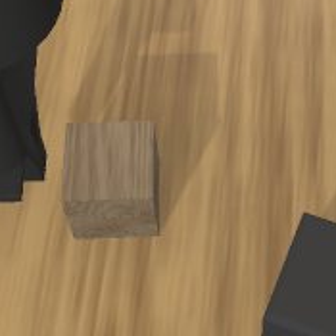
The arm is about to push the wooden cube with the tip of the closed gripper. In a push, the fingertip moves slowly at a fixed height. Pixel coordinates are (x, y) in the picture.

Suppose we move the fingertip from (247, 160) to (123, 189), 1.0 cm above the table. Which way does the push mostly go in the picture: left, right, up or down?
left

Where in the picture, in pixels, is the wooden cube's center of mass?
(113, 180)

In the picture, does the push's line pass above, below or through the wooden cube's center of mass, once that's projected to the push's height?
Through it

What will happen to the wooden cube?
It slides along with almost no turn.
